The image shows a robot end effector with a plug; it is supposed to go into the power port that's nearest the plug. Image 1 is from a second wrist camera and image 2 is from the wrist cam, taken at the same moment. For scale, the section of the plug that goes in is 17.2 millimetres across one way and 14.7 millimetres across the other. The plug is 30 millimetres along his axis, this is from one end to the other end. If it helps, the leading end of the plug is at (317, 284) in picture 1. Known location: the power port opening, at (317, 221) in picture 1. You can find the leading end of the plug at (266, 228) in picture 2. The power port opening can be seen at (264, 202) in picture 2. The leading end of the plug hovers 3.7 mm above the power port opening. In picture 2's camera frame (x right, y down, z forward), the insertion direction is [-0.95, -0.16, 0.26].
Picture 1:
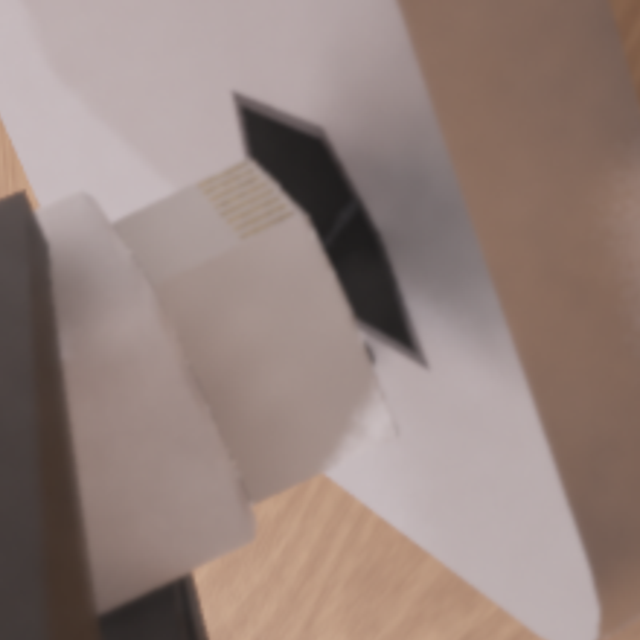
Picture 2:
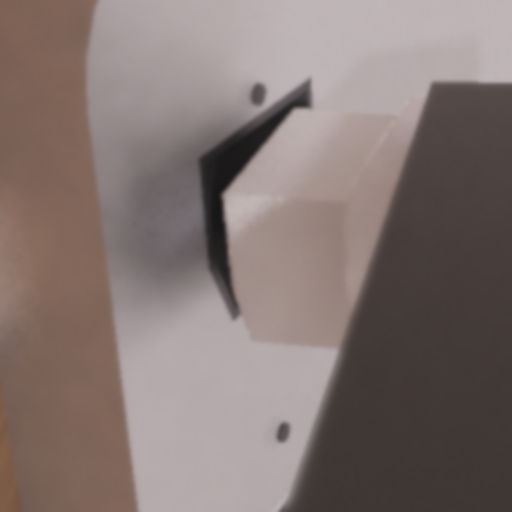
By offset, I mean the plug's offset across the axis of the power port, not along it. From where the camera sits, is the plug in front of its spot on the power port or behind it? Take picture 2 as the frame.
in front
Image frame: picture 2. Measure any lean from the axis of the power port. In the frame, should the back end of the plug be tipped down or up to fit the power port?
down
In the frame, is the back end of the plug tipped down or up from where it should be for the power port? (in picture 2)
up
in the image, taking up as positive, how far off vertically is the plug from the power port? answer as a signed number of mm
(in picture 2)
-2.1 mm
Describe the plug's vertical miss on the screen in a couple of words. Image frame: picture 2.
Too far down
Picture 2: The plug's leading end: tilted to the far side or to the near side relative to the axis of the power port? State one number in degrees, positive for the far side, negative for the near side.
-8.4
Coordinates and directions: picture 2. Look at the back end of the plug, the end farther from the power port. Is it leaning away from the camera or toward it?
Away
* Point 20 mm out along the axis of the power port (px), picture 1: (53, 366)
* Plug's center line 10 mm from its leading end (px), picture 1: (173, 353)
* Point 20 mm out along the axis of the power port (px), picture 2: (476, 240)
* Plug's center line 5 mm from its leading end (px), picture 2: (325, 233)
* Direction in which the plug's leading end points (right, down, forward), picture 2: [-0.99, -0.07, 0.11]
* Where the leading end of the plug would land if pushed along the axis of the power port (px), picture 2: (227, 221)
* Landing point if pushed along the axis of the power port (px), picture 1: (367, 257)
